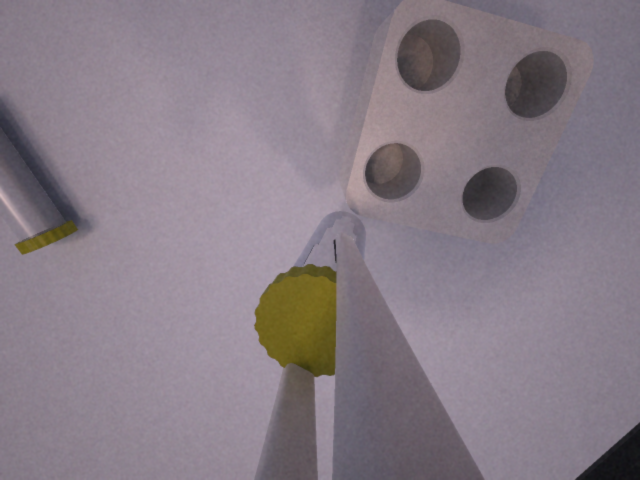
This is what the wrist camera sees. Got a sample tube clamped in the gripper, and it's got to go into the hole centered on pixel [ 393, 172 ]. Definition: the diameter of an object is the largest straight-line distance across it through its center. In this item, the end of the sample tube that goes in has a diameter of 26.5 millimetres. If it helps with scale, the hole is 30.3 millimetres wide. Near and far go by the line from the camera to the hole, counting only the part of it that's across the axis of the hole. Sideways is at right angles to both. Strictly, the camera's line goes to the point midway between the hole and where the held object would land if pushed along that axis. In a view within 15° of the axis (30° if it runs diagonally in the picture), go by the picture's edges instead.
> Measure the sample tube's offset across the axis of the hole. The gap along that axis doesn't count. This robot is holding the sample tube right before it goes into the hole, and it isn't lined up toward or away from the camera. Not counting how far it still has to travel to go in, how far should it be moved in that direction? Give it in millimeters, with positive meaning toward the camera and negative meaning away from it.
+12.0 mm
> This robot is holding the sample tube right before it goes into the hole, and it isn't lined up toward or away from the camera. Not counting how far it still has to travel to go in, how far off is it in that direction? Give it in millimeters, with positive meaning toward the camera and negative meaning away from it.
-12.0 mm
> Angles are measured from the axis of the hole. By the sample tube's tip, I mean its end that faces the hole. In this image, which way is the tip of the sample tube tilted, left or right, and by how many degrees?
Right, 7 degrees
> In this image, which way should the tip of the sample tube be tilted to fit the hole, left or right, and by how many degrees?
Left, 7 degrees
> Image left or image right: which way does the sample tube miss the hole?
Image left
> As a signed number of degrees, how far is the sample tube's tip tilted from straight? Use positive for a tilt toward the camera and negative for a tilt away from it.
-9°
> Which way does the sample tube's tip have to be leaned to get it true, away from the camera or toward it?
Toward
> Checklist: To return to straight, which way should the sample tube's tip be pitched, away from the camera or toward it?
The tip should be pitched 9° toward the camera.
